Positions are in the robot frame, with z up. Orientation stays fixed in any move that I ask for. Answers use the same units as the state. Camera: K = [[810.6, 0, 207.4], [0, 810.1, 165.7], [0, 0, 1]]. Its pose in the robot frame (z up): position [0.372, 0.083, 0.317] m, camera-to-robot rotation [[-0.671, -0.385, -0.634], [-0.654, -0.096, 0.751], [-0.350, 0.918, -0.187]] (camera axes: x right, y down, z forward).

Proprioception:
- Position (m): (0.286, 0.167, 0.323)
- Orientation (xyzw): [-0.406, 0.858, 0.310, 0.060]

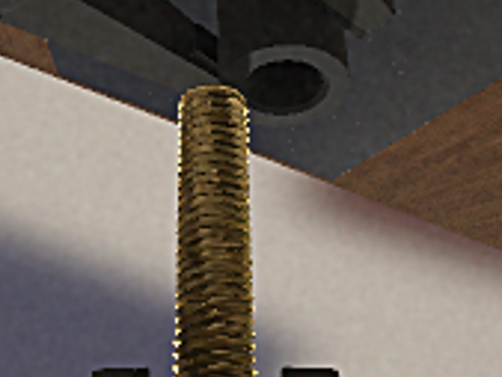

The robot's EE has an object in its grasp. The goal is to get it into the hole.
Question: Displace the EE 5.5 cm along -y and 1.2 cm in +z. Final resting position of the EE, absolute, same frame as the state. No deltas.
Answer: (0.286, 0.112, 0.335)
